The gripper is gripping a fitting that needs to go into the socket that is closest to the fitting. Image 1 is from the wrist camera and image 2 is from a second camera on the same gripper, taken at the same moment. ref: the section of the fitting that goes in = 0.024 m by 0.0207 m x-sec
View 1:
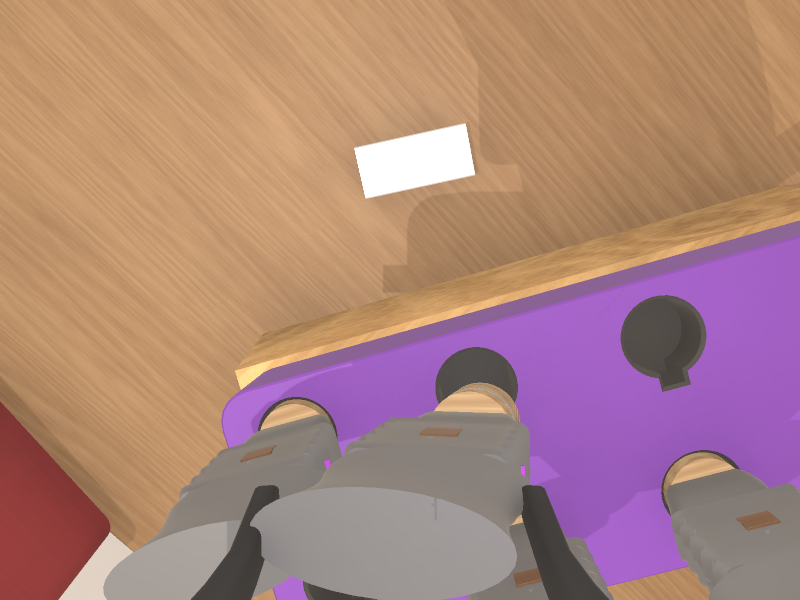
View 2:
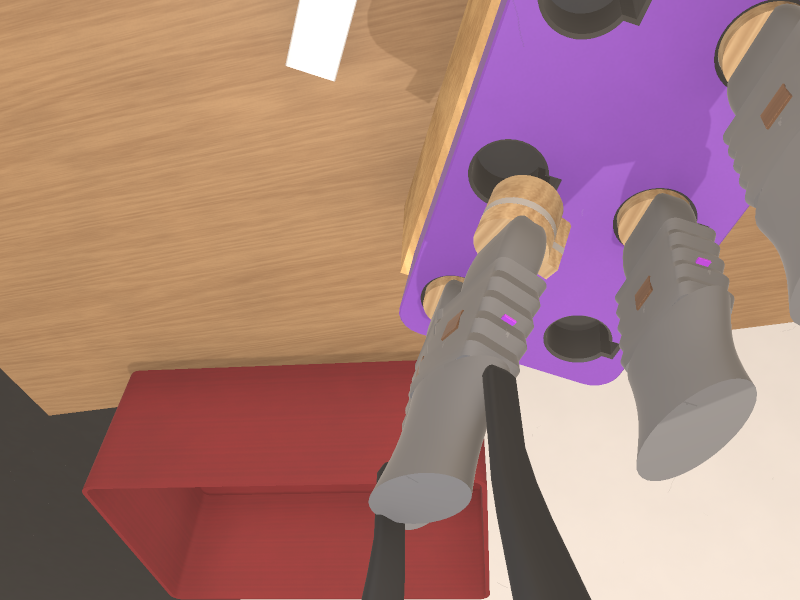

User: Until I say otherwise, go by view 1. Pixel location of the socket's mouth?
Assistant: (476, 387)
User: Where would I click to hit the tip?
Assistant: (481, 420)
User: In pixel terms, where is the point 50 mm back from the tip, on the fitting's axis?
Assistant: (442, 465)
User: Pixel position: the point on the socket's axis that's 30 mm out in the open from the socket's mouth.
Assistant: (484, 416)
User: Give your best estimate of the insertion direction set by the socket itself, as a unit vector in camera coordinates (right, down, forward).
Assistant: [0.05, -0.09, 0.99]
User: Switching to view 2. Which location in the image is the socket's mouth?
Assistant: (507, 175)
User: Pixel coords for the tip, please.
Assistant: (527, 202)
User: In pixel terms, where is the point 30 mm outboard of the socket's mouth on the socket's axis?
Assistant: (501, 236)
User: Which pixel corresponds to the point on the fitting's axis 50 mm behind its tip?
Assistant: (476, 338)
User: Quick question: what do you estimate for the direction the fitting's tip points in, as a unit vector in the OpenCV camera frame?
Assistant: [0.36, -0.74, 0.58]
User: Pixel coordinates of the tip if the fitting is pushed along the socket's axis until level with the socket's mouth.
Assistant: (528, 185)
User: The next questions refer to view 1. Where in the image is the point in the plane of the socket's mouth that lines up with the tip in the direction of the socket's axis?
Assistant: (479, 411)
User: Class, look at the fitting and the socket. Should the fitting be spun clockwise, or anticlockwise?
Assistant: anticlockwise
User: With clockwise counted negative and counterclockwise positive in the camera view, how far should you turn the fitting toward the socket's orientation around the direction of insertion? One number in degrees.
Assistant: +14°
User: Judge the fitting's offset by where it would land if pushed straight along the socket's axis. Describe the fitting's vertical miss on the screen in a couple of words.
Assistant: Too far down
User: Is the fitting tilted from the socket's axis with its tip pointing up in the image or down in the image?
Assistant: down
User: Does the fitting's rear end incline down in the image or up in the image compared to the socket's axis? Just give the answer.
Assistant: up
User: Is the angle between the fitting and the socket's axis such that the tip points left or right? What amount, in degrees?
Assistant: right, 13°
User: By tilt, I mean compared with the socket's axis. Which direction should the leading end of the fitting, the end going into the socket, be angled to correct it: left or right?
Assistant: left
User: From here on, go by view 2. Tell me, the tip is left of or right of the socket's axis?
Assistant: right
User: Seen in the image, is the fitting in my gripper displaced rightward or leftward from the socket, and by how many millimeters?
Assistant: Rightward, 6 mm
